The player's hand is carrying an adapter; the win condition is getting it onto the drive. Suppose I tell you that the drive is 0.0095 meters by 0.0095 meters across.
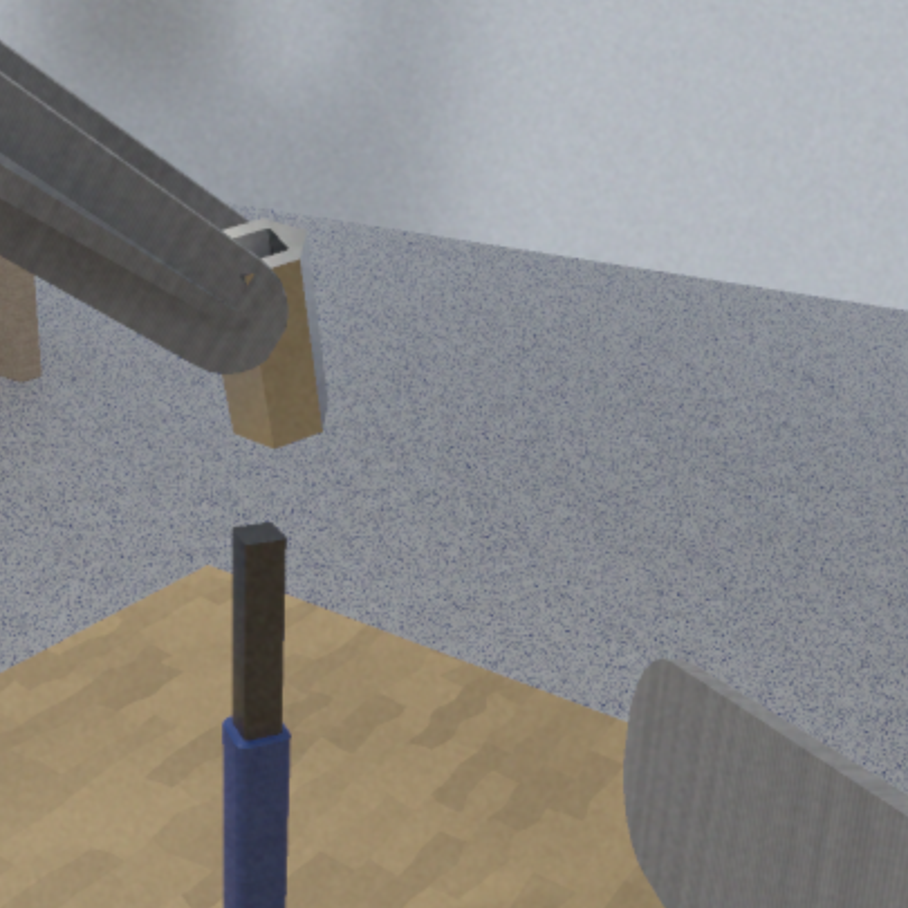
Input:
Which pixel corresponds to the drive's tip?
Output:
(259, 533)

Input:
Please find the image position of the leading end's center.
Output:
(281, 418)

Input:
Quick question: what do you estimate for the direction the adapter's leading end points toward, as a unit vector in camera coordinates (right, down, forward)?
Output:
[0.11, 0.73, 0.68]

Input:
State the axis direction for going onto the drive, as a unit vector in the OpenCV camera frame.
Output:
[-0.03, 0.90, 0.43]

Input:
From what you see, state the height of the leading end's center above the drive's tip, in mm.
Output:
28.9

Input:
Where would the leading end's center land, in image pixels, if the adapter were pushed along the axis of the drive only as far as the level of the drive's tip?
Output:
(278, 548)

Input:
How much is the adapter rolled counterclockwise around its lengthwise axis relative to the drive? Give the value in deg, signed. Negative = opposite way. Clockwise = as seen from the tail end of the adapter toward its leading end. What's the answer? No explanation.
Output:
0

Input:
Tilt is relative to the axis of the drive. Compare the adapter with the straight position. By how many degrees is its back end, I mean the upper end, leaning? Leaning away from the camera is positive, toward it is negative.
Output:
-17°

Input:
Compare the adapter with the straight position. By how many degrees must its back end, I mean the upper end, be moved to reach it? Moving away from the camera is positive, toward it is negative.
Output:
+17°

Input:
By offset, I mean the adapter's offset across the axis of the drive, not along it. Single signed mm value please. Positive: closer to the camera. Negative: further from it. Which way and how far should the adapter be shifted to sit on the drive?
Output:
-7.6

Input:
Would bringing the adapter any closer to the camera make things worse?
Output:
Yes

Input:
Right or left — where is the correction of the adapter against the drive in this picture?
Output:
Left

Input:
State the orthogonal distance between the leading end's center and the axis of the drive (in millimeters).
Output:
8.7

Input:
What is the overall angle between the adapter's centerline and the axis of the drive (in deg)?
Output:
19
